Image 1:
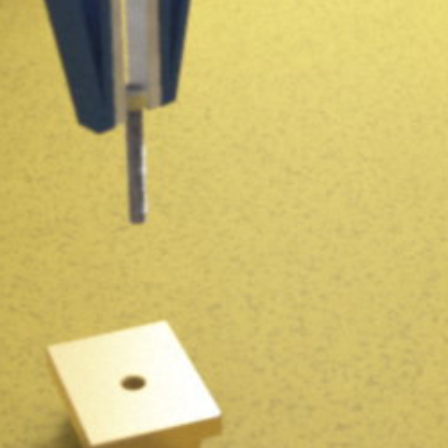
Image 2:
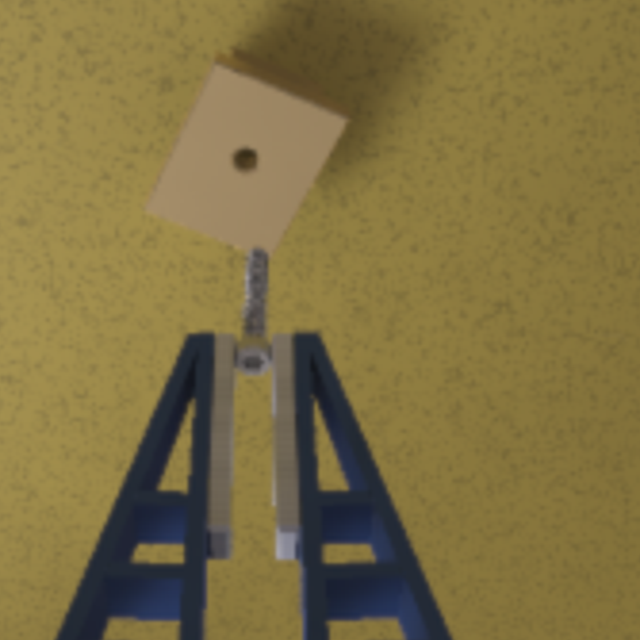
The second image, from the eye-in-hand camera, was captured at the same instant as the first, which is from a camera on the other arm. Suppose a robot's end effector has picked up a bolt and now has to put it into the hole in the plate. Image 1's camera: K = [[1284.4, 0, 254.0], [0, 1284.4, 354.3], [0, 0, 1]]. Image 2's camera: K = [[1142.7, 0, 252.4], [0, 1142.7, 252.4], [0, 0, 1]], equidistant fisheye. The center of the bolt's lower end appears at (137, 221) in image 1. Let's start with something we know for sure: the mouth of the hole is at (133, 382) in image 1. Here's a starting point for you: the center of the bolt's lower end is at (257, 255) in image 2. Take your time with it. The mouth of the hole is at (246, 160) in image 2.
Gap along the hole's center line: 38.0 mm
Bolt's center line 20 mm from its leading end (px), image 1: (133, 108)
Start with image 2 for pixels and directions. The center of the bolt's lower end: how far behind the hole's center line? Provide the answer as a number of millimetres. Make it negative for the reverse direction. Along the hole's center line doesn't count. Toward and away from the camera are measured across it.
-5.5
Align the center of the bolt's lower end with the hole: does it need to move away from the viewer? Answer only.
Yes
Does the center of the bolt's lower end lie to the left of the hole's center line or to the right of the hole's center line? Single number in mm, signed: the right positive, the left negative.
2.1
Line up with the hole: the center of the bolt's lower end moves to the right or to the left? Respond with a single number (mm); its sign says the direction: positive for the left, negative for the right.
2.1
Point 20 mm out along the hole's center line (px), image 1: (129, 293)
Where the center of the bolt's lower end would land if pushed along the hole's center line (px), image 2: (259, 131)
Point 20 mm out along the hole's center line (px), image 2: (244, 221)
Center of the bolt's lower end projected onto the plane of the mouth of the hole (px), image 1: (144, 401)
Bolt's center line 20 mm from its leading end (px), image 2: (253, 345)
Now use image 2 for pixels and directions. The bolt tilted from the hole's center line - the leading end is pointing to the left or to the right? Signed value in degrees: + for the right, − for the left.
1
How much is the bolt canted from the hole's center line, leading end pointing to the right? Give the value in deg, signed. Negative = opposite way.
1
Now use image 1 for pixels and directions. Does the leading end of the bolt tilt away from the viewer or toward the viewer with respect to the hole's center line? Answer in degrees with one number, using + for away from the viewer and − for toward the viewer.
-1
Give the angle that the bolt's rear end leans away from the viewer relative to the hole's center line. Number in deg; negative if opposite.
1
